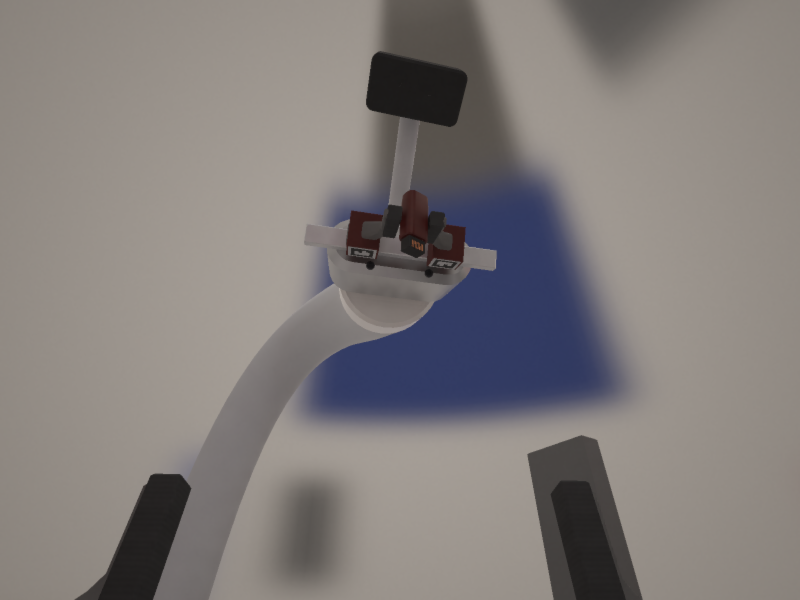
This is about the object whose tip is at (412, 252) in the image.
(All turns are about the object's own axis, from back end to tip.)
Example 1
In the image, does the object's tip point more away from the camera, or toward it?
Toward

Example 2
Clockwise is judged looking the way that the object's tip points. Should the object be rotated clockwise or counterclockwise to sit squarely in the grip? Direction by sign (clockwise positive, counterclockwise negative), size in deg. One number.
28
